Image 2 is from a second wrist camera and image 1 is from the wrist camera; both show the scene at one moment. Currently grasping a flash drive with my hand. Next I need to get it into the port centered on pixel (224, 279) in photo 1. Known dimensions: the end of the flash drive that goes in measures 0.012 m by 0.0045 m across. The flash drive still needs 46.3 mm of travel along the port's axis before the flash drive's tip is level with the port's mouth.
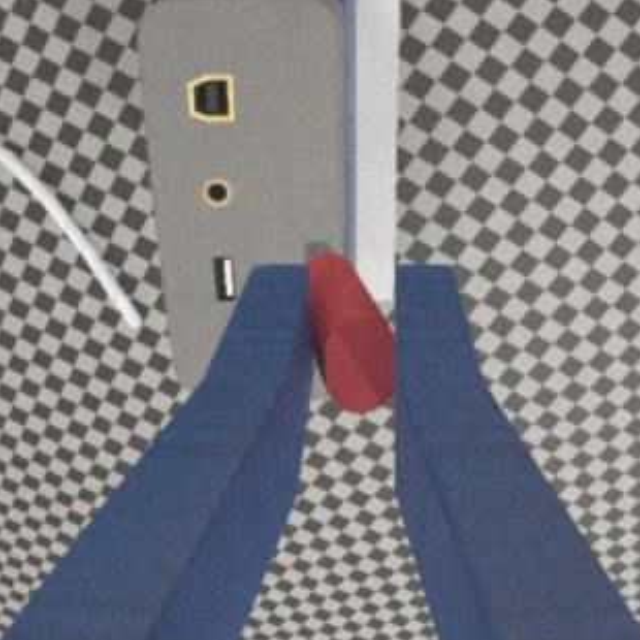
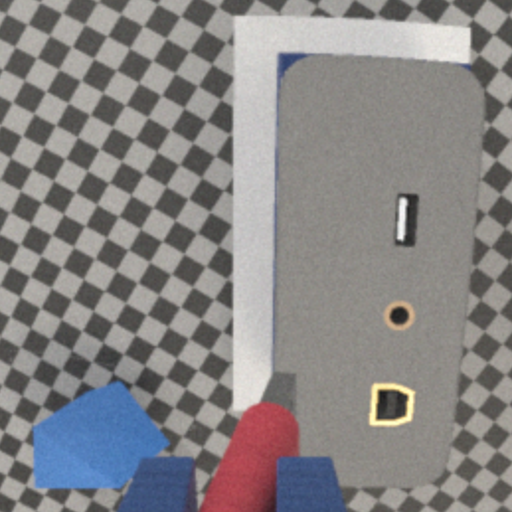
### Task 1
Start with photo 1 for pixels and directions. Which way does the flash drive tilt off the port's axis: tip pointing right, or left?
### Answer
Left
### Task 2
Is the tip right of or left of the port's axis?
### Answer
Right
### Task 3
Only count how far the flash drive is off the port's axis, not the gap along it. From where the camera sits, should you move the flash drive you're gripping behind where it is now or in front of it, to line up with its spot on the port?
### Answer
Behind
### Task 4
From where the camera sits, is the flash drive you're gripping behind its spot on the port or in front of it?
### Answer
In front
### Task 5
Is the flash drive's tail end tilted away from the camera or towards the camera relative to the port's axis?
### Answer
Towards
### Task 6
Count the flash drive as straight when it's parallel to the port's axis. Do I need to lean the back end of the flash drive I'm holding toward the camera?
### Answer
No.
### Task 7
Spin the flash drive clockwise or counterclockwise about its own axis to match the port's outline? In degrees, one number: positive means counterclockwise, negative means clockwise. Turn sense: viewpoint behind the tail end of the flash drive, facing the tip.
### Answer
-1
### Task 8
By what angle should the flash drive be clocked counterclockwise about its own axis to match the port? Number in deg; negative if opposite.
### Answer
-1
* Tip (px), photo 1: (317, 272)
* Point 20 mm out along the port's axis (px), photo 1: (210, 320)
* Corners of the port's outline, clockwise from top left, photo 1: (212, 256), (232, 256), (236, 301), (216, 301)
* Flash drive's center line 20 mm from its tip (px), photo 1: (334, 309)
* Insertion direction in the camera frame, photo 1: [0.00, -0.54, 0.84]
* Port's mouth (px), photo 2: (406, 220)
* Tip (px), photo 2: (285, 400)
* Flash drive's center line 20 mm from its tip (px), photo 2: (259, 463)
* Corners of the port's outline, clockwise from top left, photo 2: (397, 192), (419, 194), (415, 247), (393, 246)
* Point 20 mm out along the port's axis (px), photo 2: (420, 237)
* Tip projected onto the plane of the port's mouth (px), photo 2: (282, 323)
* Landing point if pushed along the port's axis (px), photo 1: (333, 180)
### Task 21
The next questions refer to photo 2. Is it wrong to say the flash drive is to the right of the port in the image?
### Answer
Yes
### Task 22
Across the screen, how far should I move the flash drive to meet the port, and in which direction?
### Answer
27.8 mm to the right
